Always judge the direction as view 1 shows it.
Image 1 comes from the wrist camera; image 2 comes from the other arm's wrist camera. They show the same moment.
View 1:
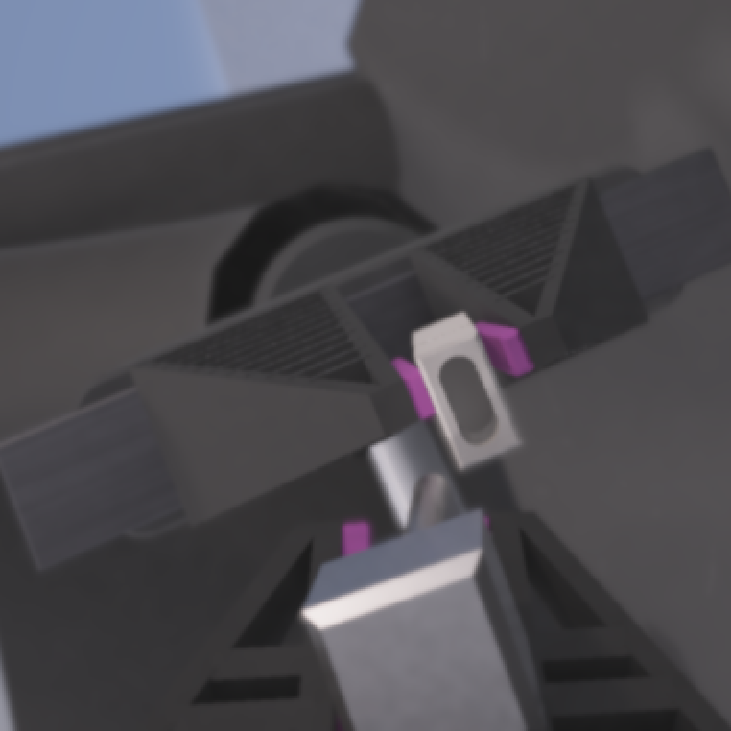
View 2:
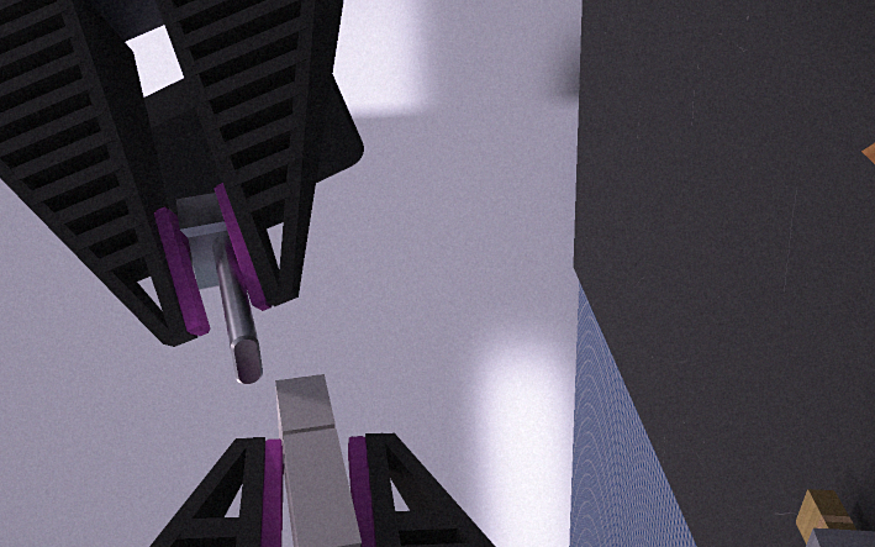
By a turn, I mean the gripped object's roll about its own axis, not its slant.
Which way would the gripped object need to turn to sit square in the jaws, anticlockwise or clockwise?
clockwise
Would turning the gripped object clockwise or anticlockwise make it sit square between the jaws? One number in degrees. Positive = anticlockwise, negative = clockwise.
-17
